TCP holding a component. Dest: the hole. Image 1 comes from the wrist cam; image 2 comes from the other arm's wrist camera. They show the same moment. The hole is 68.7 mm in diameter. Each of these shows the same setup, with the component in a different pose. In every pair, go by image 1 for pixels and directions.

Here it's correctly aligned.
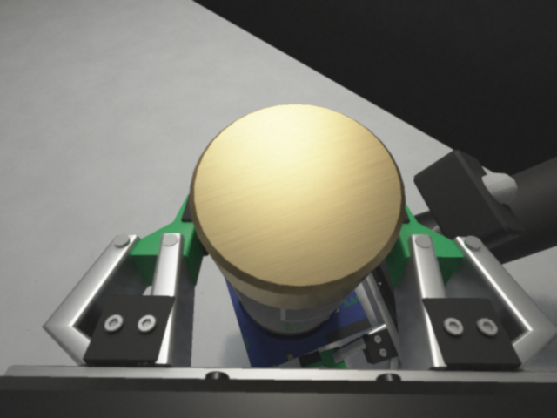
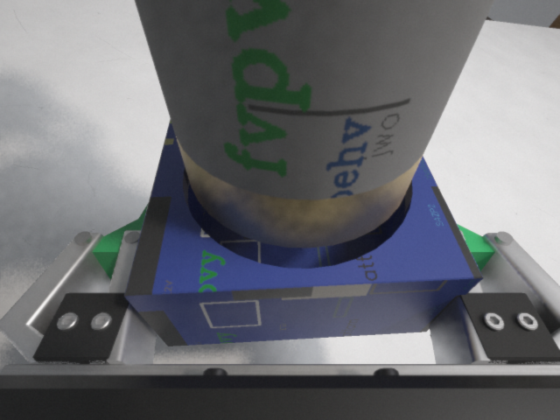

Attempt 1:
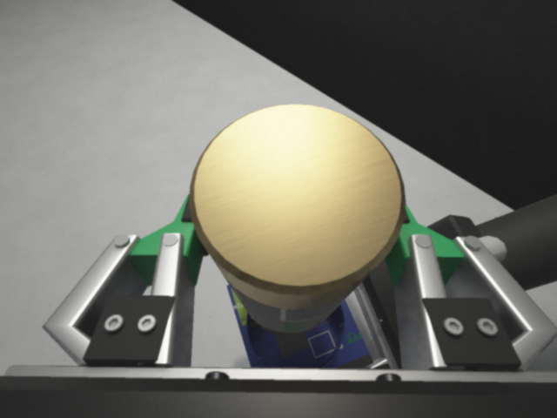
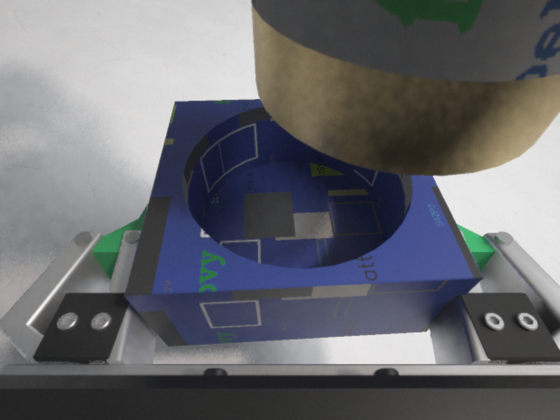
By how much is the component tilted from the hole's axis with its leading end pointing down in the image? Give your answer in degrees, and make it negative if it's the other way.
0
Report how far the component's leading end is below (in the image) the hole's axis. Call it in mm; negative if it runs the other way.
-20.1
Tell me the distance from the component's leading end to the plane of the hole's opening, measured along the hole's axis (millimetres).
28.0 mm
